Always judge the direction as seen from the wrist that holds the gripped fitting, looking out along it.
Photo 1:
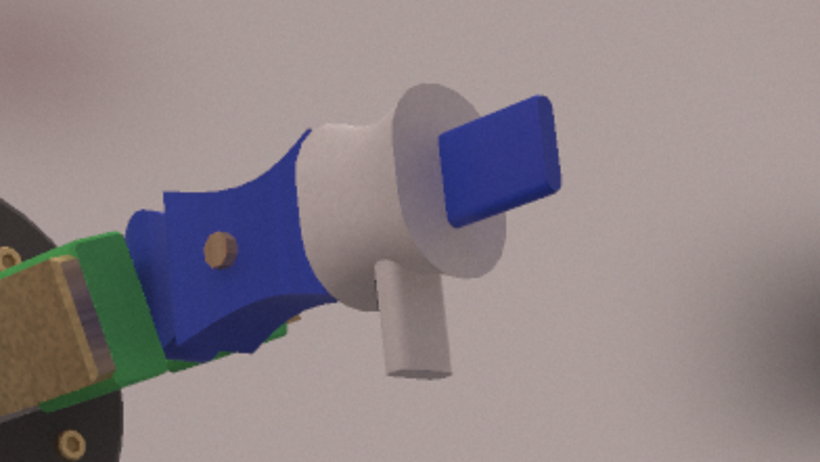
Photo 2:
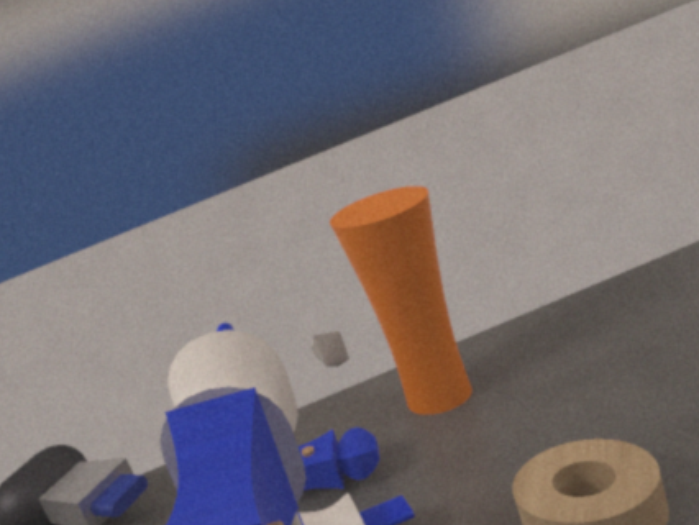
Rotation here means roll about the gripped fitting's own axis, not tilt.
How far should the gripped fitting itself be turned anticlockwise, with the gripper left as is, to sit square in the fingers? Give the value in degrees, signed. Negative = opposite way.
-18

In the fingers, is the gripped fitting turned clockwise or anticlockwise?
Anticlockwise
